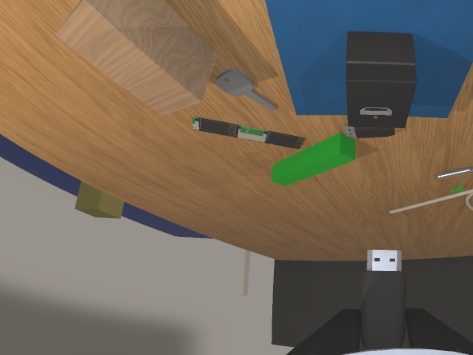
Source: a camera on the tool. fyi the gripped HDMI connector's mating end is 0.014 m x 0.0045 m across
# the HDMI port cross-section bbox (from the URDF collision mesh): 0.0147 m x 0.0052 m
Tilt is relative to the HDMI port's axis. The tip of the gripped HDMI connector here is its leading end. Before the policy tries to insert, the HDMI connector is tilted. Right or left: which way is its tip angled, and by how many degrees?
Right, 2 degrees

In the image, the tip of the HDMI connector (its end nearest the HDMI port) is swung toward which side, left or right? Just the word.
right

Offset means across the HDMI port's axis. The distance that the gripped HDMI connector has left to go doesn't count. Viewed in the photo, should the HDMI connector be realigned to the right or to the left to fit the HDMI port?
Left

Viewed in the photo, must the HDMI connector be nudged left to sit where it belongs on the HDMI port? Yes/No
Yes

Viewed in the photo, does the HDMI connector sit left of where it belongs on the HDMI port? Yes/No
No

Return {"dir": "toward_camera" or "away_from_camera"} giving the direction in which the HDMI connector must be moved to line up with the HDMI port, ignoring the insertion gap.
{"dir": "away_from_camera"}

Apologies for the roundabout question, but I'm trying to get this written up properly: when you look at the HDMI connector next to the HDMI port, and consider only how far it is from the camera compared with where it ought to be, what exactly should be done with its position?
Move it farther from the camera

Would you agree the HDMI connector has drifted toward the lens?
Yes
